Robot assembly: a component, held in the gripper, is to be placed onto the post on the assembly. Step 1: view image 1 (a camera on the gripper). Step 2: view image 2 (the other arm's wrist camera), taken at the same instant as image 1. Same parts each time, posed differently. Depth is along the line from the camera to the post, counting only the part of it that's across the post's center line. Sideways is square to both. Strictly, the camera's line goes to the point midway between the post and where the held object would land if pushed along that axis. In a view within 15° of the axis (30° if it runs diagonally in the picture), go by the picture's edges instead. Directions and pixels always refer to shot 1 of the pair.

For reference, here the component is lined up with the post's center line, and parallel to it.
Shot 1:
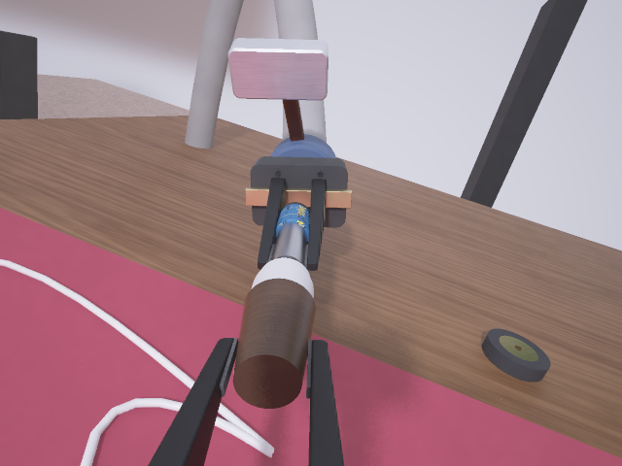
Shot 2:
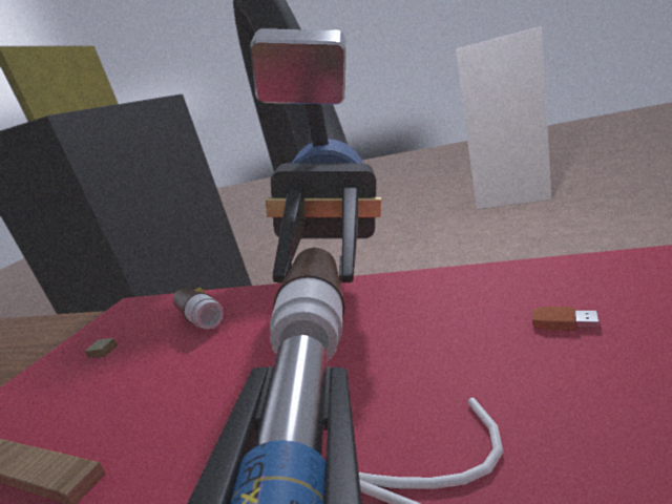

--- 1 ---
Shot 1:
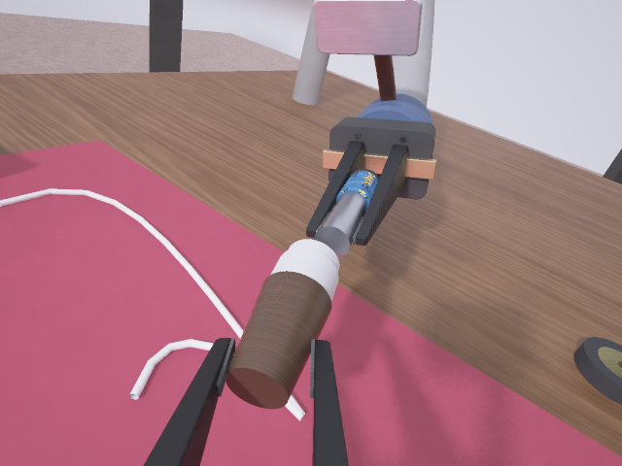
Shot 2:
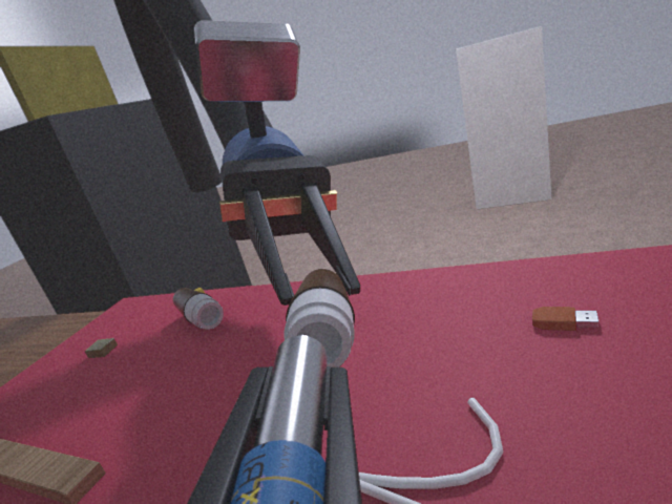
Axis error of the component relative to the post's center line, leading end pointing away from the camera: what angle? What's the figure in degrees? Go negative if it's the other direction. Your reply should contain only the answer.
-7
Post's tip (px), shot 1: (331, 243)
